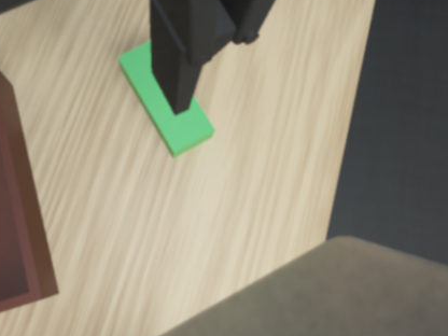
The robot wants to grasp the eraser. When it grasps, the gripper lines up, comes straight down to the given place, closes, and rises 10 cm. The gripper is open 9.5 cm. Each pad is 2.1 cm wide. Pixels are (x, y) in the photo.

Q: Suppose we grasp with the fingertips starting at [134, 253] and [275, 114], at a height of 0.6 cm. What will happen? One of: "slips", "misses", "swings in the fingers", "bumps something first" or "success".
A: misses
